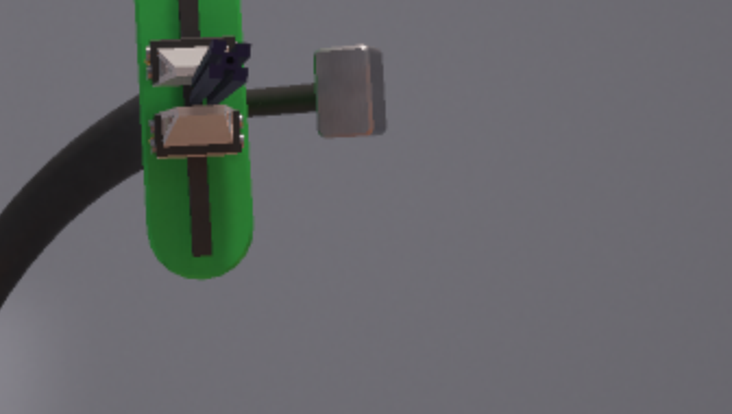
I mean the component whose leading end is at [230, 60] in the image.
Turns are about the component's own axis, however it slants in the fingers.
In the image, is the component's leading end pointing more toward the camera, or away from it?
Toward
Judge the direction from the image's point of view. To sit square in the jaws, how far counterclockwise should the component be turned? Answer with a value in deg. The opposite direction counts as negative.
+9
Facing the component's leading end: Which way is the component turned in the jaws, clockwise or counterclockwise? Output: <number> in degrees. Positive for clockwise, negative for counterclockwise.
+9
